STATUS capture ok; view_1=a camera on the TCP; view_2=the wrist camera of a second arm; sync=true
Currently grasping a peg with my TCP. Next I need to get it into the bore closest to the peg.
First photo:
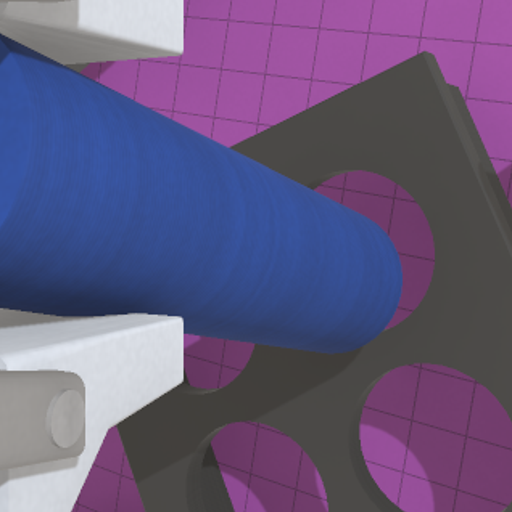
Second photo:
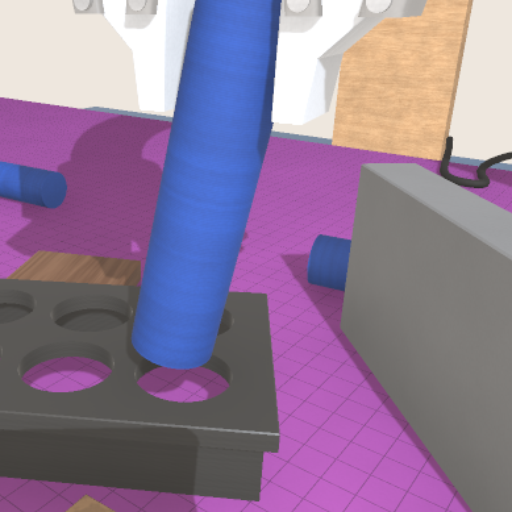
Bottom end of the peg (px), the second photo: (171, 343)
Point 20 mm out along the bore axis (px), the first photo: (307, 259)

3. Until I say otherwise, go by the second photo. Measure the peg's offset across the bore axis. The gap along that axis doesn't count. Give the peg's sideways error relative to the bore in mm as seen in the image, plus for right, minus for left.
-3.5 mm

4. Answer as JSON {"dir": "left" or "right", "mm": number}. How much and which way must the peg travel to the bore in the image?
{"dir": "right", "mm": 3.5}
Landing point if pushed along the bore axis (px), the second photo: (171, 368)
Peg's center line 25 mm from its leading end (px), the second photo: (188, 269)
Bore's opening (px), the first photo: (351, 252)

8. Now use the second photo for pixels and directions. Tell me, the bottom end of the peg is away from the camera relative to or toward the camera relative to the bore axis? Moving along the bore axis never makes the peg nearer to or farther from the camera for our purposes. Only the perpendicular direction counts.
Away

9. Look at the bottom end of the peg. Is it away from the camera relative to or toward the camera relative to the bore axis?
Away

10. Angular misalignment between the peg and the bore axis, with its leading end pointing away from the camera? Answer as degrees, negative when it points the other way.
5

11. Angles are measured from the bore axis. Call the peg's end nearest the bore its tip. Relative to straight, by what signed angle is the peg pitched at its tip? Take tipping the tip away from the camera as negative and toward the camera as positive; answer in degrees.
-5°
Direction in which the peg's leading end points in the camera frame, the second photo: [-0.17, 0.87, 0.46]

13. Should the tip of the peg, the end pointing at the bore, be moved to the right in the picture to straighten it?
Yes

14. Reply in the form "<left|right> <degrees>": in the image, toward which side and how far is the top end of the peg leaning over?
right 10
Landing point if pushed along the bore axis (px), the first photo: (349, 276)
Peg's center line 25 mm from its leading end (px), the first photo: (268, 260)
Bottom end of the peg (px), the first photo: (331, 280)
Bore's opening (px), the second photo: (183, 373)
